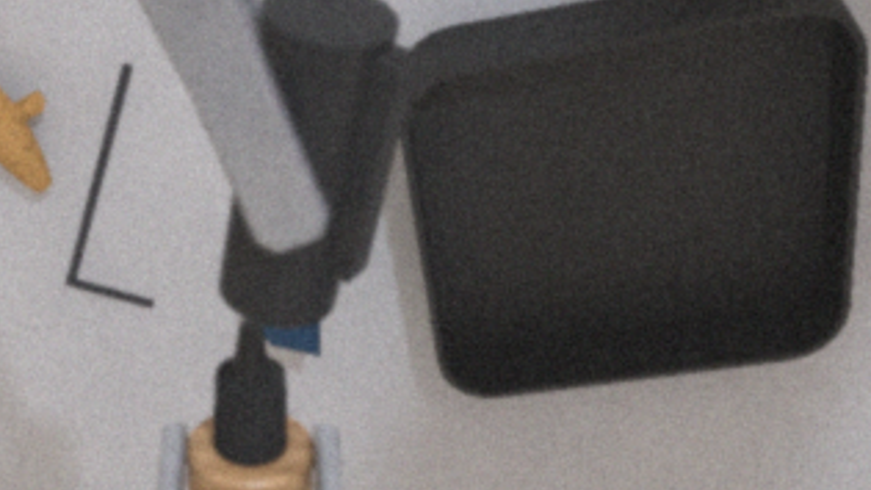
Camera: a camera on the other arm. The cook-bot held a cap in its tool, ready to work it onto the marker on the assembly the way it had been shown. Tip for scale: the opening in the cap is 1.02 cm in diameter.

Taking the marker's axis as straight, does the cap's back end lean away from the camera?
no
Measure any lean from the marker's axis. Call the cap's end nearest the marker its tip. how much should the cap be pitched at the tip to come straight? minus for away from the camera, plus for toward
+4°
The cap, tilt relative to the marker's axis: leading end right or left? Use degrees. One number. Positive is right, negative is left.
-8
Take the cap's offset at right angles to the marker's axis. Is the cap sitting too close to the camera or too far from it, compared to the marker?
Too close
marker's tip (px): (251, 324)
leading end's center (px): (276, 293)
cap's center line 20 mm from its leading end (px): (308, 130)
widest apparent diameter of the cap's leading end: 119 px
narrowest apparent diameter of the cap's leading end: 72 px
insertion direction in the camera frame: [0.02, 0.78, 0.62]
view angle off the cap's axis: 53 deg
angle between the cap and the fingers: 30 deg
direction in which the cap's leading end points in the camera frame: [-0.11, 0.73, 0.68]
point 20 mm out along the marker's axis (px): (251, 174)
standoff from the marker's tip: 11.9 mm
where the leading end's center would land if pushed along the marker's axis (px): (275, 381)
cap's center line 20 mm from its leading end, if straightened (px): (280, 121)
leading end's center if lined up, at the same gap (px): (251, 238)
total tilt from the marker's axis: 9 deg
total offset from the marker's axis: 11.6 mm
